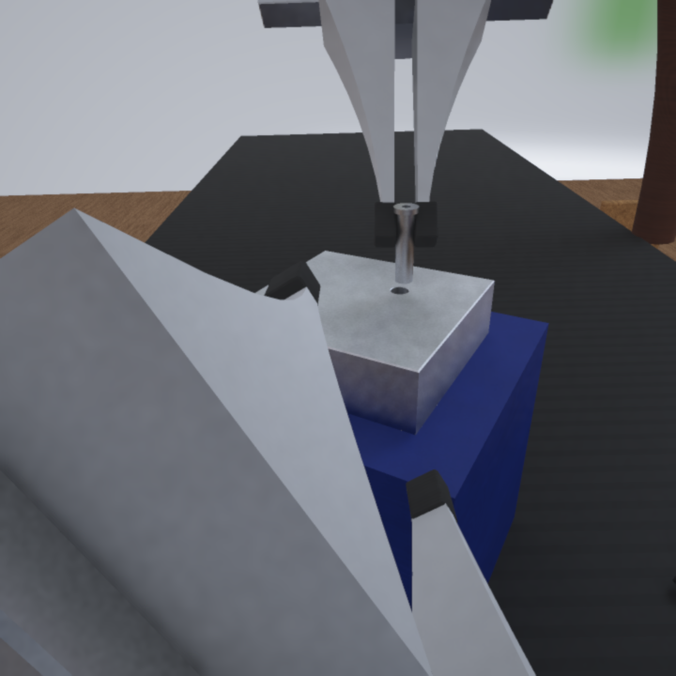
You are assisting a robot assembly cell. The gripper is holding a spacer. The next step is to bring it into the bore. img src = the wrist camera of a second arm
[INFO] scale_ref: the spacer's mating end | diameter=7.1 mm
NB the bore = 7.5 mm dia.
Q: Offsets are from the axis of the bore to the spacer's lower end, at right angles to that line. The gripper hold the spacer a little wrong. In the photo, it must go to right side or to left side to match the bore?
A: Left side
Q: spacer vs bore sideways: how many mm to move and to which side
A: 2 mm, left
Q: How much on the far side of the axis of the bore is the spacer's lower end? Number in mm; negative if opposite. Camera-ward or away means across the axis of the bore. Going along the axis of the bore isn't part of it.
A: -2
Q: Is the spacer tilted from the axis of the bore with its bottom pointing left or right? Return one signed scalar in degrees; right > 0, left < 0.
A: 0
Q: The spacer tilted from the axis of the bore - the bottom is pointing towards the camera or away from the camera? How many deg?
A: 0 degrees
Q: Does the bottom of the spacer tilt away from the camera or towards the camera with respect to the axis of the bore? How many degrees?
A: 0 degrees
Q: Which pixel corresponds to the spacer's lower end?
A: (403, 280)
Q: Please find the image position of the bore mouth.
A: (399, 290)
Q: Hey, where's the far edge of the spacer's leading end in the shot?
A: (403, 277)
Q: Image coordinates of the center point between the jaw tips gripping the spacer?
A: (405, 242)
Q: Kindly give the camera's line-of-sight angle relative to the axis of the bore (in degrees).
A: 66
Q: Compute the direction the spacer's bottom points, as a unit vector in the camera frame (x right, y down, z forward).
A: [0.03, 0.87, 0.49]
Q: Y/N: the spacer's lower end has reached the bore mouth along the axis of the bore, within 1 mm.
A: No
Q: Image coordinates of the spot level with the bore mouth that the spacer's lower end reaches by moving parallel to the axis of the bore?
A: (403, 292)
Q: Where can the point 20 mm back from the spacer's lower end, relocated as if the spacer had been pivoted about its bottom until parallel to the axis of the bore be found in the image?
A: (405, 232)
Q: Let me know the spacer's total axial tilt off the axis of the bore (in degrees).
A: 0
